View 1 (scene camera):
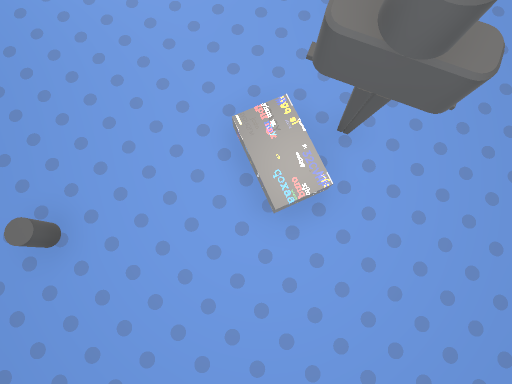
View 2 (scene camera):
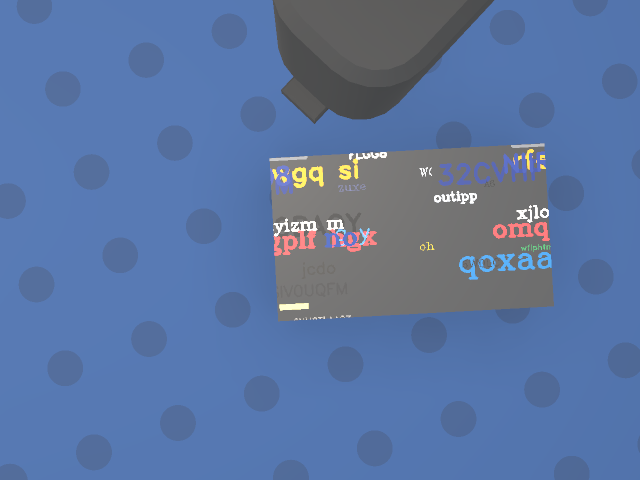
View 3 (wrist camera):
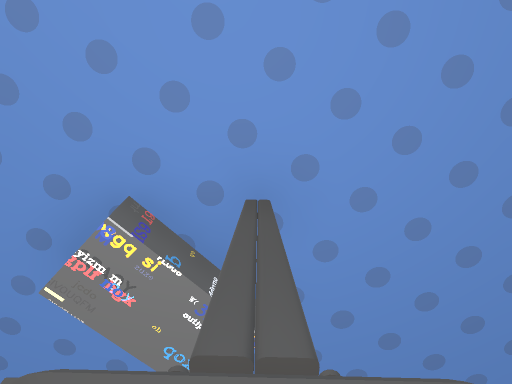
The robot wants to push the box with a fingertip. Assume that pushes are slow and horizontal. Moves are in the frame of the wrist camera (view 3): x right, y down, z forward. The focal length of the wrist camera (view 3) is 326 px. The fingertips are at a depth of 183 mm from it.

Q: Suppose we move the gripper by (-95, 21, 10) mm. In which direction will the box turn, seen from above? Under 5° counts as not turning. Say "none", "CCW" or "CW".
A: CCW
